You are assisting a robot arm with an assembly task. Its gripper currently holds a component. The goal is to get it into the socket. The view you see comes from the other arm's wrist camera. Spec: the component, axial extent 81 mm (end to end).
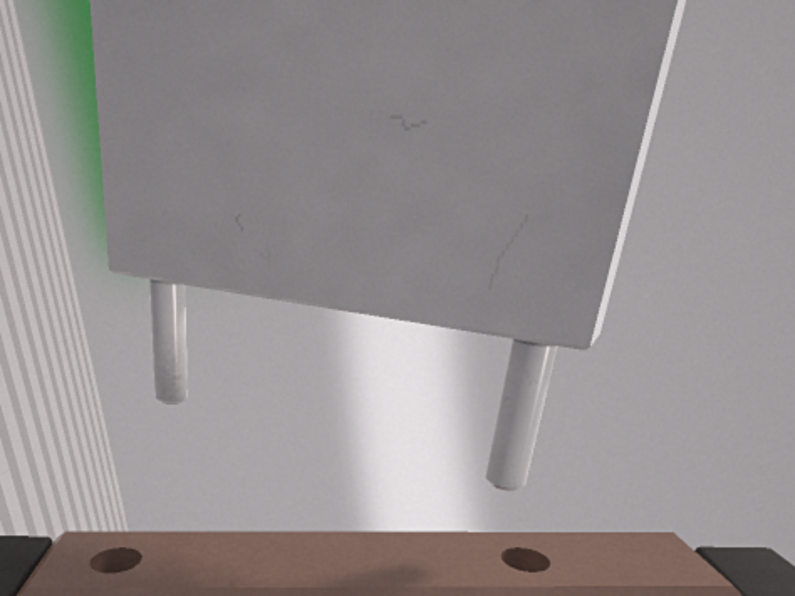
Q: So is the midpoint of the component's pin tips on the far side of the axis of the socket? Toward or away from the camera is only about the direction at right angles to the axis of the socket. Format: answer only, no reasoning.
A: Yes
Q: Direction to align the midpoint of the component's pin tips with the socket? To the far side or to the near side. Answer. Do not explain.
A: Near side
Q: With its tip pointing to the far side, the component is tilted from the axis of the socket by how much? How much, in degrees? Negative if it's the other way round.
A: 0
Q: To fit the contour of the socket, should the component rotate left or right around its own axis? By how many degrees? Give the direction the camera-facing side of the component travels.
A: 30° right
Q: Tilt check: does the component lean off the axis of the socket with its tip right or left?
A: Left
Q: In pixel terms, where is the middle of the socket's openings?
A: [324, 559]
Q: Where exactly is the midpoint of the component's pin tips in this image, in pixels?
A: [319, 438]
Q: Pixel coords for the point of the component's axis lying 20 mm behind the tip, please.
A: [333, 256]
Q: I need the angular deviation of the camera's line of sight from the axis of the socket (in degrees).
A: 59
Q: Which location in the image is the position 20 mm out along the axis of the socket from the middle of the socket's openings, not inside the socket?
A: [330, 374]
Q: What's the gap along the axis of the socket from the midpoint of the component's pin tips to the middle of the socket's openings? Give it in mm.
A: 9.3 mm
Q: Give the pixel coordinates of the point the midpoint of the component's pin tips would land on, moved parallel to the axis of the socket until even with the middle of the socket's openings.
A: [317, 510]
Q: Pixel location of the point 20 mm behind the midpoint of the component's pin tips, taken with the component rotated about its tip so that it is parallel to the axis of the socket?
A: [323, 255]
